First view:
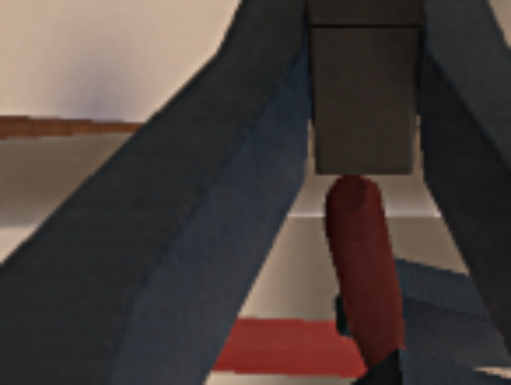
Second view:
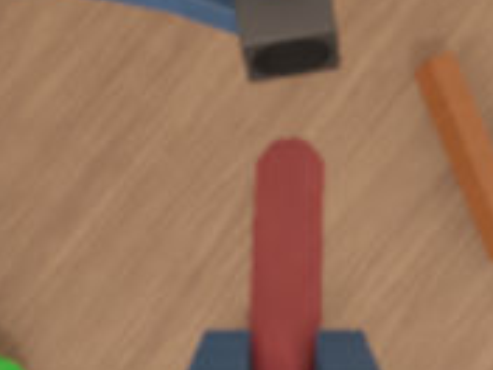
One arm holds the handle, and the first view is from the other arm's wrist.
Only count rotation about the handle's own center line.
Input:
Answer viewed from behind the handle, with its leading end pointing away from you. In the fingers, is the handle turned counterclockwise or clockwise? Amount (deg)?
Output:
9.4° counterclockwise
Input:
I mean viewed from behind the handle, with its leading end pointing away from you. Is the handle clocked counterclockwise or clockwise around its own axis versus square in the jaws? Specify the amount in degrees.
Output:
9.4° counterclockwise
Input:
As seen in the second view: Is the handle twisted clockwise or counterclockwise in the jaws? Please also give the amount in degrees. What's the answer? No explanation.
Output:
9.4° counterclockwise
